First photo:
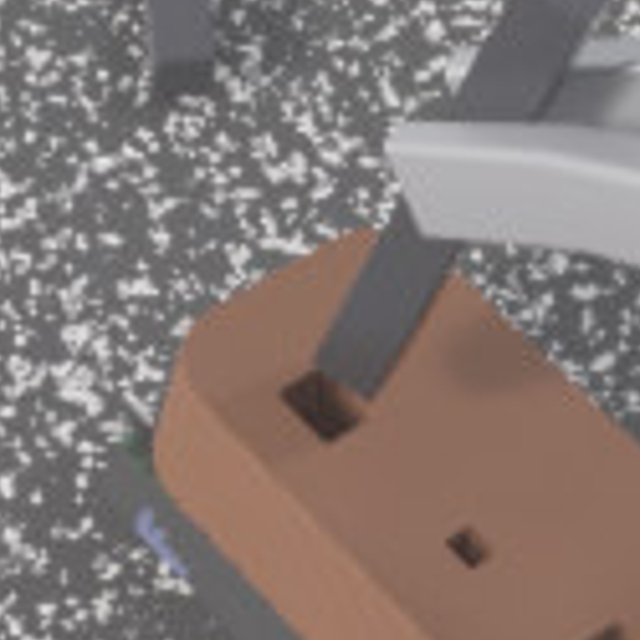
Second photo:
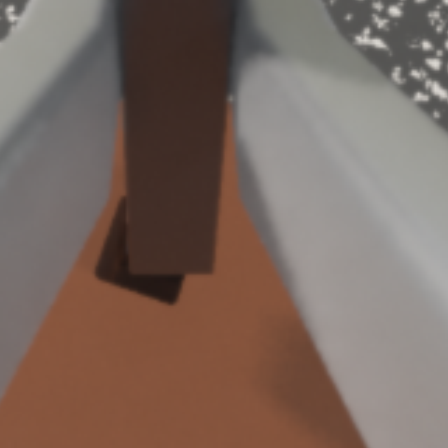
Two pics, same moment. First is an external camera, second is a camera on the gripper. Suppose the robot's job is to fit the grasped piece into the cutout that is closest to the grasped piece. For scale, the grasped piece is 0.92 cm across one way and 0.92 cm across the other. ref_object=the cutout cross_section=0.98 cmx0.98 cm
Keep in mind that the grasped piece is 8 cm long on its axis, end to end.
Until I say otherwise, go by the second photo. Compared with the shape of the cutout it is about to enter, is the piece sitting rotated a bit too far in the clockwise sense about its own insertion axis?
No

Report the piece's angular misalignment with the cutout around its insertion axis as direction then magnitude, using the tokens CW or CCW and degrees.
CCW 18

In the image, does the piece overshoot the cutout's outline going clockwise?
No.

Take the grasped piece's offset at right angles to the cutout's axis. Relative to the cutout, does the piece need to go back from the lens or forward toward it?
Back from the lens, 1 mm.

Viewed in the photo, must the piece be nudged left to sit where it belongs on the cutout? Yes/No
Yes

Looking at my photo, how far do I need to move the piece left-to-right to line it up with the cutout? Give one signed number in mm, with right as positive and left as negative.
-3 mm

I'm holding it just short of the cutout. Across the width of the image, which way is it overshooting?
To the right.

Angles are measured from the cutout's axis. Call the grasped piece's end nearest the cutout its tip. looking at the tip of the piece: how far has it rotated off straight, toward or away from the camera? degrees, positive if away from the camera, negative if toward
+6°

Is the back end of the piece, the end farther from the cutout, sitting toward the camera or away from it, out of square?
Toward the camera

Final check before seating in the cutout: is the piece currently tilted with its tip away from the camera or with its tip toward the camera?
It is tilted with its tip 6° away from the camera.
